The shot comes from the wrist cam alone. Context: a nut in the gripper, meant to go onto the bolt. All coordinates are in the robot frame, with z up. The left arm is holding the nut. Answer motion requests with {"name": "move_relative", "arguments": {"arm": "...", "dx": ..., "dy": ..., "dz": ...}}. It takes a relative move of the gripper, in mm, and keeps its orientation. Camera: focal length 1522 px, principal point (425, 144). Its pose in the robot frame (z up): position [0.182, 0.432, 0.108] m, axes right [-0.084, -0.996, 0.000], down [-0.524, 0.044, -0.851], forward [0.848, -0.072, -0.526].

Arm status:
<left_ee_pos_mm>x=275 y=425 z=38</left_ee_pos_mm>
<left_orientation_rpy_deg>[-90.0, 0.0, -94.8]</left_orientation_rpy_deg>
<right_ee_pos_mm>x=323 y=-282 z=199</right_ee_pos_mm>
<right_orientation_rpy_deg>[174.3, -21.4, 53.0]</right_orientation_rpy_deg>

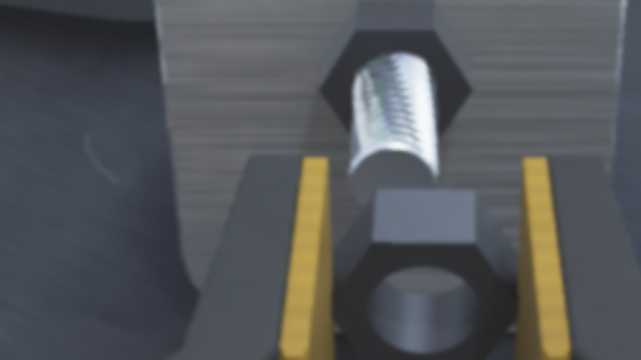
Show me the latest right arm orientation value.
[174.3, -21.4, 53.0]
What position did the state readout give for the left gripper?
x=275 y=425 z=38
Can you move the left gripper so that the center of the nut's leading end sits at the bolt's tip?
{"name": "move_relative", "arguments": {"arm": "left", "dx": 14, "dy": 2, "dz": -2}}
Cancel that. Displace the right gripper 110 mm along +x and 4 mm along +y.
{"name": "move_relative", "arguments": {"arm": "right", "dx": 110, "dy": 4, "dz": 0}}
